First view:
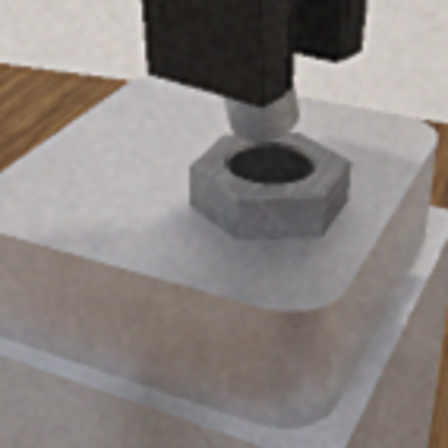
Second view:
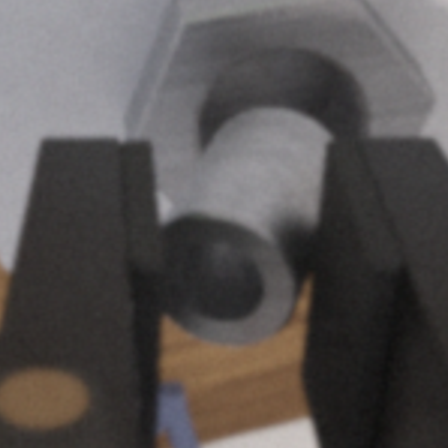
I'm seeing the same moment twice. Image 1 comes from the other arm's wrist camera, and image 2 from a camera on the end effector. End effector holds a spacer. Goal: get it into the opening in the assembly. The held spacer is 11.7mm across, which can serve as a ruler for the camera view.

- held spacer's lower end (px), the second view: (276,172)
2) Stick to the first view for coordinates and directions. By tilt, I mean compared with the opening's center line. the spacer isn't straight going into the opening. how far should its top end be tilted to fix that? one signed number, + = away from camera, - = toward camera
+19°
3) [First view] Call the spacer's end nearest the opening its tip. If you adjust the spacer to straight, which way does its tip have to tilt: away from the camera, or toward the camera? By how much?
Toward the camera, 19 degrees
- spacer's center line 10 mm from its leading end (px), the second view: (244,232)
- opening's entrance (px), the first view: (270,162)
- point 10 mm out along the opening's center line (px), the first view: (272,108)
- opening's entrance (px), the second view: (280,130)
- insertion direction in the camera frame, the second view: [0.00, -0.54, 0.84]
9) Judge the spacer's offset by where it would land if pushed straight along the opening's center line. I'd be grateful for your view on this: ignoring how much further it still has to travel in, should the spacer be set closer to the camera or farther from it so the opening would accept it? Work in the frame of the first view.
farther
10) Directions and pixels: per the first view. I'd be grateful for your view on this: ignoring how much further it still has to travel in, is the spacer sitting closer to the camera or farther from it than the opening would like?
closer
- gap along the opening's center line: 9 mm
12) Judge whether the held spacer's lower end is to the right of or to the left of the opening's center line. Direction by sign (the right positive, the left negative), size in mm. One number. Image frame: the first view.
-1
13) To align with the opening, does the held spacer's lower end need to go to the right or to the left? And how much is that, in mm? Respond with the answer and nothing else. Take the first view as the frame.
1 mm right
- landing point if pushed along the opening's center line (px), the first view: (262,164)
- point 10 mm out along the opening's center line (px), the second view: (296,185)
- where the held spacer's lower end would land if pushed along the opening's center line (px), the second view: (263,124)
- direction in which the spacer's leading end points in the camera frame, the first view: [0.22, 0.71, 0.66]
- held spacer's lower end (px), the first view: (264,116)
